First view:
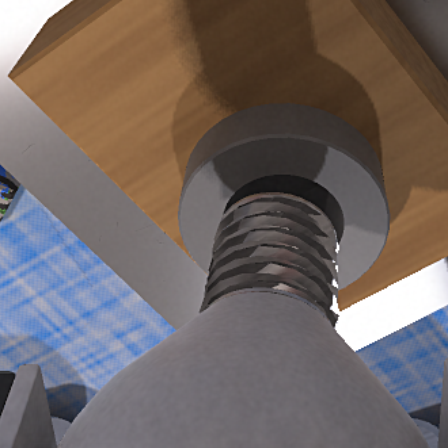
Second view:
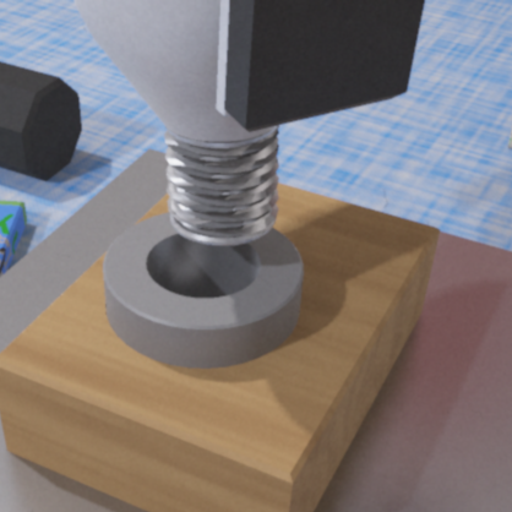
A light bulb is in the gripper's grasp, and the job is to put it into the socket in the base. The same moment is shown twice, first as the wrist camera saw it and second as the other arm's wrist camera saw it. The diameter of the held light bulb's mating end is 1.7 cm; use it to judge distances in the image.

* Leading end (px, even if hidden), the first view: [277, 237]
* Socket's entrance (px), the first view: [283, 224]
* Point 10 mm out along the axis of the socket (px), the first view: [282, 277]
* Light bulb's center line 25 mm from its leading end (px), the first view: [259, 414]
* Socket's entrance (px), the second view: [203, 262]
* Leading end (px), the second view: [223, 219]
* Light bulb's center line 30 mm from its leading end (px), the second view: [219, 21]
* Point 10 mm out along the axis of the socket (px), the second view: [204, 208]
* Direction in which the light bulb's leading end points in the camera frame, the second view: [0.02, 0.77, 0.64]
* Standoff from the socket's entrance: 7 mm
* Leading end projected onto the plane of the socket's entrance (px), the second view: [222, 254]
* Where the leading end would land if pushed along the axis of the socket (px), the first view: [277, 204]
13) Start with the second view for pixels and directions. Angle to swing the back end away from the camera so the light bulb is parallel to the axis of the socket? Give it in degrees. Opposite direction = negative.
-3
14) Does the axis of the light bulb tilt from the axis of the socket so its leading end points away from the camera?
No
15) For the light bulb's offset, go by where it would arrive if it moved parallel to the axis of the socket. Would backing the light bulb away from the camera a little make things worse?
Yes
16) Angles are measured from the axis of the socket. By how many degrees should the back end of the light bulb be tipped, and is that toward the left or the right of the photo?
2°, toward the right.
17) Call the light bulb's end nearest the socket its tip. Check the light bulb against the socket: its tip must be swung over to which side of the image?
Left
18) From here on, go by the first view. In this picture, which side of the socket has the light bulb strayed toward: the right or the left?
It has strayed toward the left.
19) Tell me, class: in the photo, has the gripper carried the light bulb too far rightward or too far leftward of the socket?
It has carried it too far leftward.
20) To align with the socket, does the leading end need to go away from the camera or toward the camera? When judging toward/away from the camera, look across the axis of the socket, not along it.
Away
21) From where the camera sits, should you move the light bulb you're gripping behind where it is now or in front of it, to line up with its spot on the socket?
Behind
